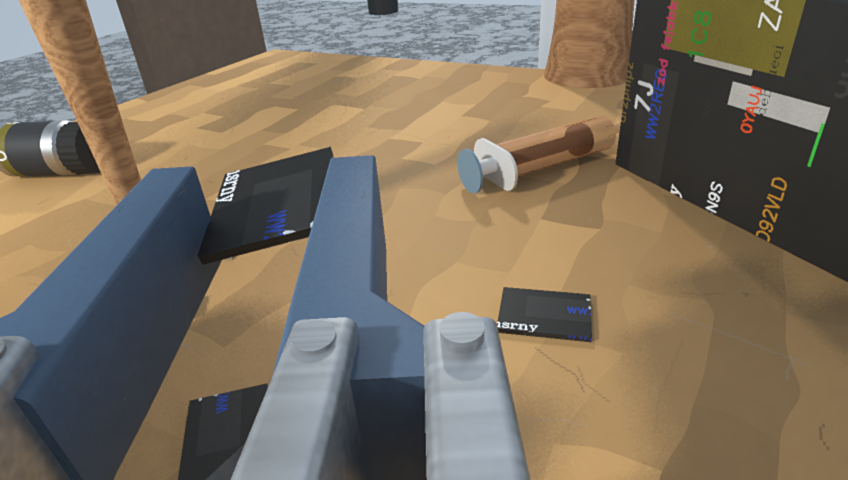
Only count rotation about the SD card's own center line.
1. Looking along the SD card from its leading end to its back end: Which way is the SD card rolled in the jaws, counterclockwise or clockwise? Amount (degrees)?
8.6° clockwise

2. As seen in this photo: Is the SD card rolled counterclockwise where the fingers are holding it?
yes

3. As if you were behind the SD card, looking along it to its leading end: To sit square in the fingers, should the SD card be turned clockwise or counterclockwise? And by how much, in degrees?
8.6° clockwise

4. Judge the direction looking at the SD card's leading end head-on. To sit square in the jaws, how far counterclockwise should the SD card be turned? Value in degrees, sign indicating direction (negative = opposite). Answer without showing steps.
+8.6
